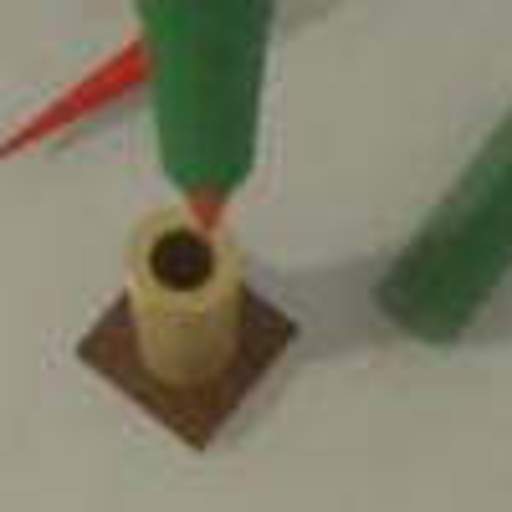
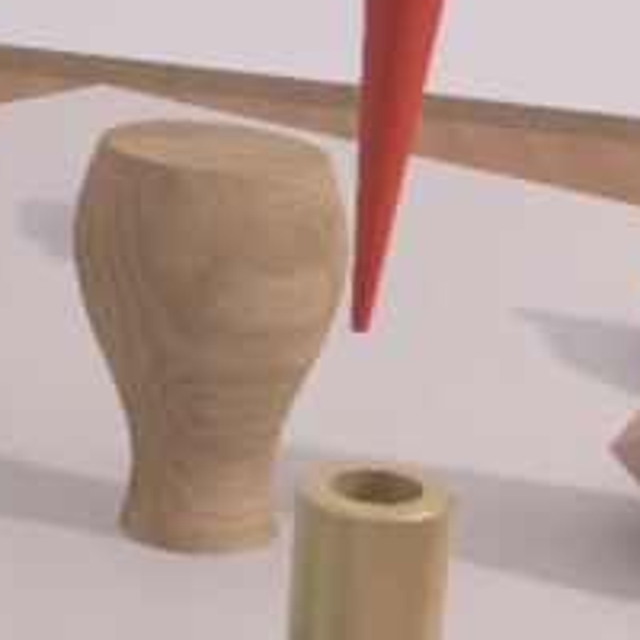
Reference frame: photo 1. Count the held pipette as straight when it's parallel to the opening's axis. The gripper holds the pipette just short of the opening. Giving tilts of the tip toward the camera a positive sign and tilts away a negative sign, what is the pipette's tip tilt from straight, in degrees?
-8°

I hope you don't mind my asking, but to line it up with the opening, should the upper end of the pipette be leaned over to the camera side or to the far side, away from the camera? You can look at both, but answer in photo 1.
Far side

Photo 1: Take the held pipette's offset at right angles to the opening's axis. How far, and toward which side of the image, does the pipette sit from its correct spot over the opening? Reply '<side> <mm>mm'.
right 3.8mm

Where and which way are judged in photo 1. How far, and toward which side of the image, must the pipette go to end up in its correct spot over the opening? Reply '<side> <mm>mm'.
left 3.8mm

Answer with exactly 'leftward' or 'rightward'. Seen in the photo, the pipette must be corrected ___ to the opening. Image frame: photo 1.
leftward
